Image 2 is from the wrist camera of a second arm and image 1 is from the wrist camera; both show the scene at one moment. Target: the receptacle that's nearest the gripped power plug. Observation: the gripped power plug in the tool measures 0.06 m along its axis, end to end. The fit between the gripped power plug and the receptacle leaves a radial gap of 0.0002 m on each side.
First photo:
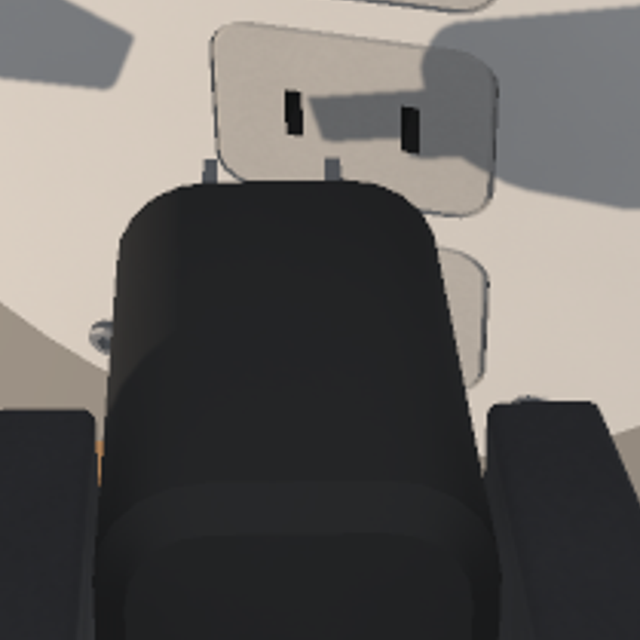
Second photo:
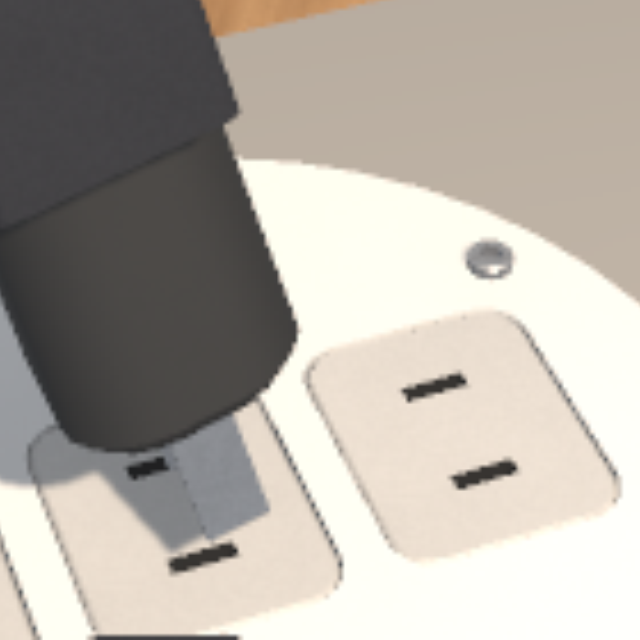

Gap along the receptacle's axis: 9.0 mm
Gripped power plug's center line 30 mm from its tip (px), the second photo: [115, 227]
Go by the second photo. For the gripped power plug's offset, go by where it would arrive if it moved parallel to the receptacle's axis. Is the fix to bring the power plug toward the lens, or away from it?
Away from the lens, 6.1 mm.
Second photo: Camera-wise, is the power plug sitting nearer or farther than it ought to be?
nearer
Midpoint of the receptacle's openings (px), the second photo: [181, 510]
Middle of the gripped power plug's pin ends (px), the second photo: [218, 489]
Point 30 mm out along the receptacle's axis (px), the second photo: [179, 275]
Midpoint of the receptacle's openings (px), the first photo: [351, 121]
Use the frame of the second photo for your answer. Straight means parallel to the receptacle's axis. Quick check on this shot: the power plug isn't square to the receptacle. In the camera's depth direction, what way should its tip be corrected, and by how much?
Away from the camera, 10°
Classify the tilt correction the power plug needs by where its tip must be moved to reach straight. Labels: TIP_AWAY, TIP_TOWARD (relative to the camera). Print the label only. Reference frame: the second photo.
TIP_AWAY
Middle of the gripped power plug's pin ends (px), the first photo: [271, 182]
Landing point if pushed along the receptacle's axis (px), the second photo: [218, 557]
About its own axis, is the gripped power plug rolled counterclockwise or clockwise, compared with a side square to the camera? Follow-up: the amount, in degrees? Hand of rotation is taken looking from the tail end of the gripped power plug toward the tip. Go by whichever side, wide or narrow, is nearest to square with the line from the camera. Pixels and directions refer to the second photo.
Counterclockwise, 5°
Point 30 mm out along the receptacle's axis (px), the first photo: [293, 347]
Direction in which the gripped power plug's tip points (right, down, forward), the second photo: [0.29, 0.90, 0.33]
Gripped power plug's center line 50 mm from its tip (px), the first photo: [292, 536]
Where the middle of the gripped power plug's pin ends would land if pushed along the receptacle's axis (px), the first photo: [289, 121]
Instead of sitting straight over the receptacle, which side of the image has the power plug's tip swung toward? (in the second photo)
Right
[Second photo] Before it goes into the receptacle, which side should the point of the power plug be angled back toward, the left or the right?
It should be angled back toward the left.
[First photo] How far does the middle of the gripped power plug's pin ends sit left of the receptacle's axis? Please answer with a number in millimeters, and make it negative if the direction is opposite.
6.4
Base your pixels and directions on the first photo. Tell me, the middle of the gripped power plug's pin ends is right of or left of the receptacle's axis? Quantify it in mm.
Left, 6.4 mm
